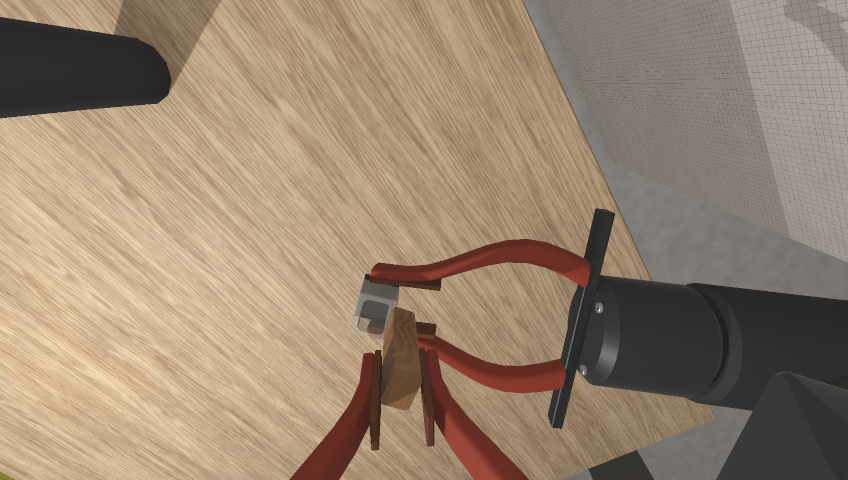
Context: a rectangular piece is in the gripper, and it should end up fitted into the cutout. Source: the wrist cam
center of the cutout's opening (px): [373, 317]
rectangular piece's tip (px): [399, 322]
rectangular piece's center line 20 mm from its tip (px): [400, 346]
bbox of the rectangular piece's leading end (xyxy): [382, 305, 416, 339]
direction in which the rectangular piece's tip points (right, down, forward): [-0.08, -0.29, 0.95]
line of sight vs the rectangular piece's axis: 30 deg
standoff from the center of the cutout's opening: 0.1 cm
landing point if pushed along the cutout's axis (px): [399, 321]
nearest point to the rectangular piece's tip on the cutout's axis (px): [373, 318]

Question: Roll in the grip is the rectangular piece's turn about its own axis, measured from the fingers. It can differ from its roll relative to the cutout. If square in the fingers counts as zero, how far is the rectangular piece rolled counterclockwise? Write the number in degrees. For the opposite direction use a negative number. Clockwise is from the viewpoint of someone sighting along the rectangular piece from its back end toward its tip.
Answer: -23

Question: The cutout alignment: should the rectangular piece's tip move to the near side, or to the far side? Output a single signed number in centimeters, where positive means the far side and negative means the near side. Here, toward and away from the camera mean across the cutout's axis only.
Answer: -0.1

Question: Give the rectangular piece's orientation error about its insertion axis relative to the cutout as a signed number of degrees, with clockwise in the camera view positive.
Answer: 6°

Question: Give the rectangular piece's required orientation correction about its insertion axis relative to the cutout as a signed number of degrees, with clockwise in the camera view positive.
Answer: -6°

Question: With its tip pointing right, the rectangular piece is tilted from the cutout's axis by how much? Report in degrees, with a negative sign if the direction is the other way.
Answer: -3
